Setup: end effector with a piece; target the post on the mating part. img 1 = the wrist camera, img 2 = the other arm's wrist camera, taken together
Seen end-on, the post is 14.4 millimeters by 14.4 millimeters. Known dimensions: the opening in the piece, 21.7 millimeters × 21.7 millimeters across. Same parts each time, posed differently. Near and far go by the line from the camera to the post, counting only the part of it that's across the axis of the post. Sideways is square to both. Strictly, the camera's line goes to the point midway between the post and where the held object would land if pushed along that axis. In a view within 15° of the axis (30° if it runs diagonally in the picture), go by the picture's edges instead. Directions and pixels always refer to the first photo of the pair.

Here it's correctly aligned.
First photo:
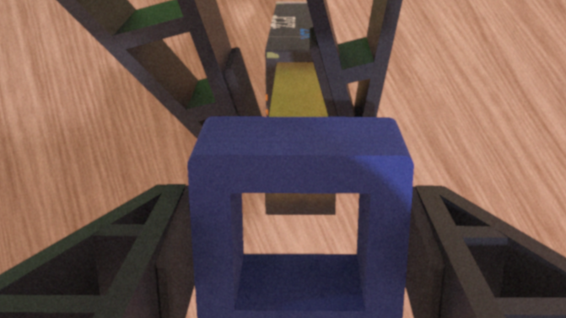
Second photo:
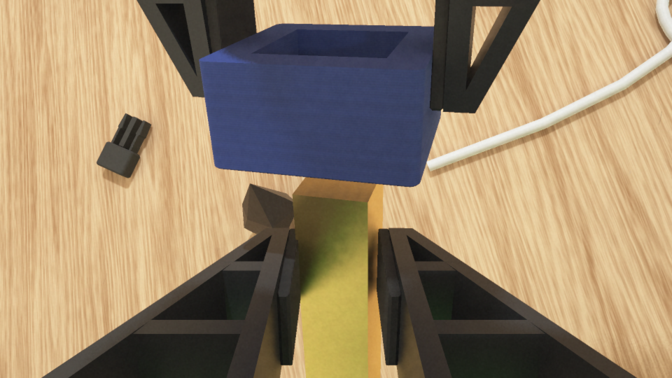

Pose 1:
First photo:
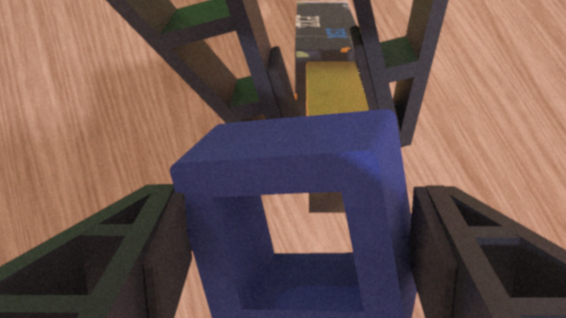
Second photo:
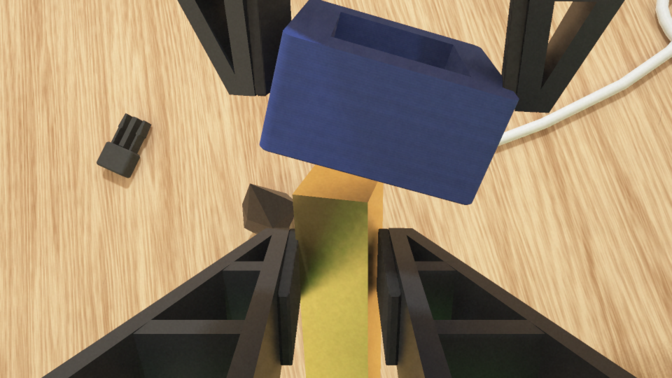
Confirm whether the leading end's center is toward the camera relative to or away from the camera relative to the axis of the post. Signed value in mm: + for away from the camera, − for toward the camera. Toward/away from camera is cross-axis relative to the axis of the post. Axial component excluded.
-1

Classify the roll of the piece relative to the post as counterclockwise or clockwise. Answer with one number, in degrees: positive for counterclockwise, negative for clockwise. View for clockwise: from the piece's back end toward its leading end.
11
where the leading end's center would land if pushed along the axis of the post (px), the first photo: (315, 180)
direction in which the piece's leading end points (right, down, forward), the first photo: [0.28, -0.37, 0.89]

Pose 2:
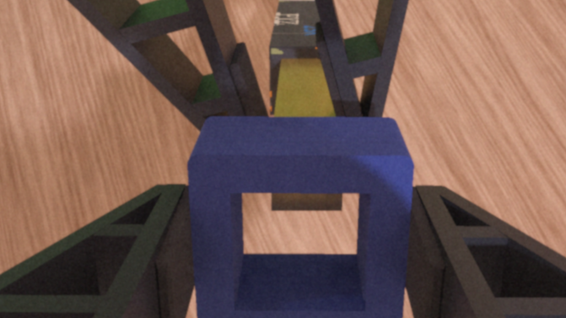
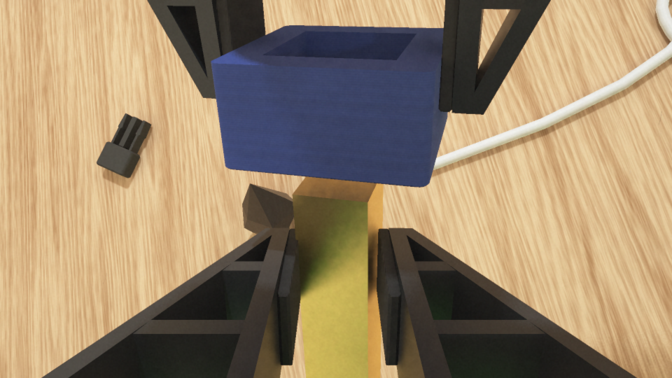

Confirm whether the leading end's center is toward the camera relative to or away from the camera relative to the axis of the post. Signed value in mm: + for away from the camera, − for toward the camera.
1

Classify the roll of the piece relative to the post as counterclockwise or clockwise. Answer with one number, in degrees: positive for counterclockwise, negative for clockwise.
0
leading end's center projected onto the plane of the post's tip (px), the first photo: (300, 184)
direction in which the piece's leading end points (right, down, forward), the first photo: [0.00, -0.35, 0.94]

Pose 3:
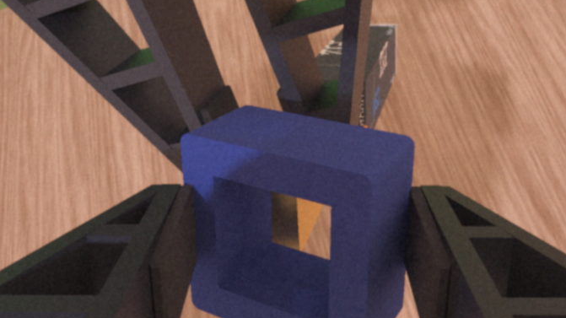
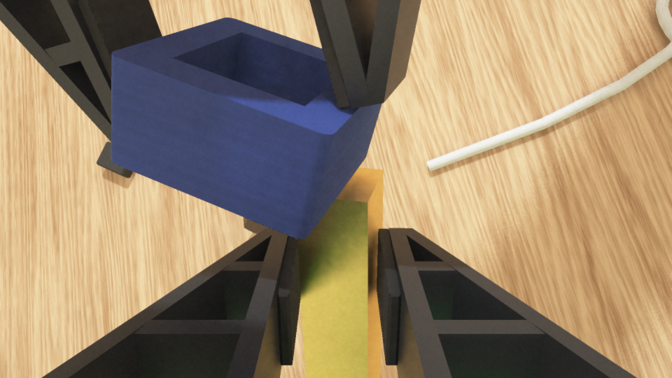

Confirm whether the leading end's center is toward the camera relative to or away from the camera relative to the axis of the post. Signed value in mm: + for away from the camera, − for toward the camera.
-14

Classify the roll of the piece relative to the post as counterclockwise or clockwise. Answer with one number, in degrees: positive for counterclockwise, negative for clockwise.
-3
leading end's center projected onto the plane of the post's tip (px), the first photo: (328, 189)
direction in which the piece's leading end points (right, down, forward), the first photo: [0.49, -0.30, 0.82]

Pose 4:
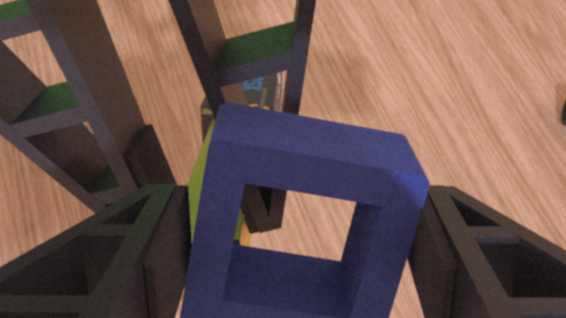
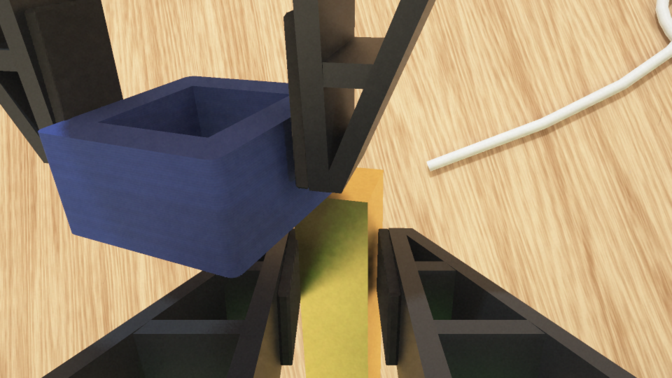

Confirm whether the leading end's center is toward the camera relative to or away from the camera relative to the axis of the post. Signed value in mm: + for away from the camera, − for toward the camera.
-18

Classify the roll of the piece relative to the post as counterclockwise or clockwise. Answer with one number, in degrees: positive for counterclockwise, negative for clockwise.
-11
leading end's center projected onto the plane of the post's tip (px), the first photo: (297, 200)
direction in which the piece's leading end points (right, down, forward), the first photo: [-0.03, -0.35, 0.93]

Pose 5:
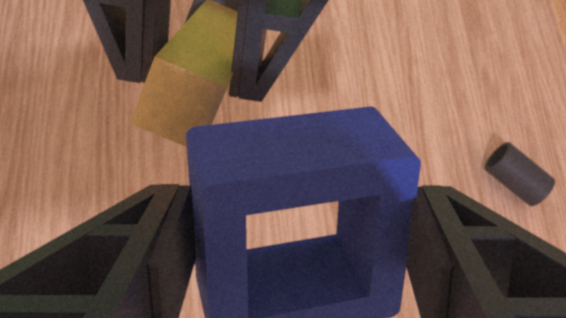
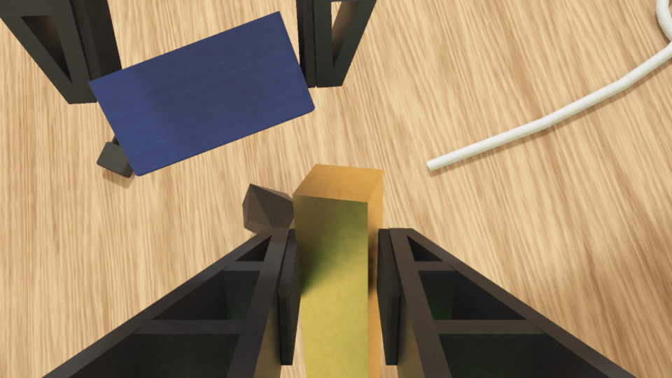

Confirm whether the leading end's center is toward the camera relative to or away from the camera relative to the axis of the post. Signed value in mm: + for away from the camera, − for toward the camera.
9

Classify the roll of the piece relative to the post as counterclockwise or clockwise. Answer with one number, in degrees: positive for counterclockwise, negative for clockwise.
24
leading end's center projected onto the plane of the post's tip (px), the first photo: (285, 180)
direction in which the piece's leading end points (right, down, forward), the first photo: [-0.28, -0.47, 0.83]
